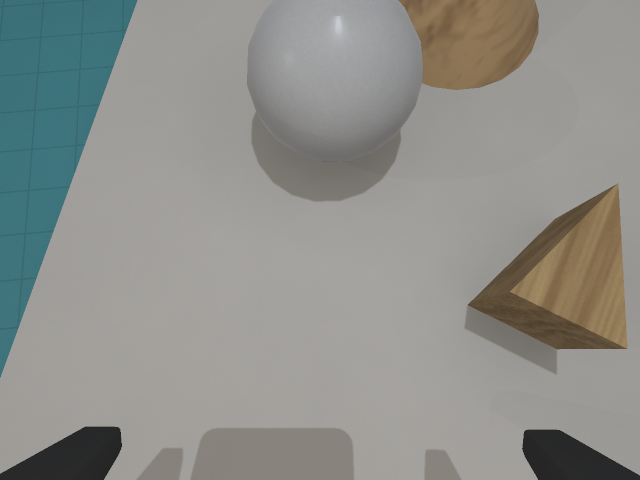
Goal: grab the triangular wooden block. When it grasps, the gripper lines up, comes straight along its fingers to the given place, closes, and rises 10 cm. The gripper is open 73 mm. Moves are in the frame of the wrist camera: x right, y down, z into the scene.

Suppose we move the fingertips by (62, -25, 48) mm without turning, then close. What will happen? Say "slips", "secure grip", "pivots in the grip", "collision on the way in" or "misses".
secure grip

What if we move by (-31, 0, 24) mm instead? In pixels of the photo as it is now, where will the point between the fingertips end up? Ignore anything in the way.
(191, 392)

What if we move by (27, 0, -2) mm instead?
(473, 445)

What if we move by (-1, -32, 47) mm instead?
(317, 254)

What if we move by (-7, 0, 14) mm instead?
(287, 409)

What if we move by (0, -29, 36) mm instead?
(321, 266)

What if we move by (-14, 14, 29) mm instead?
(265, 440)
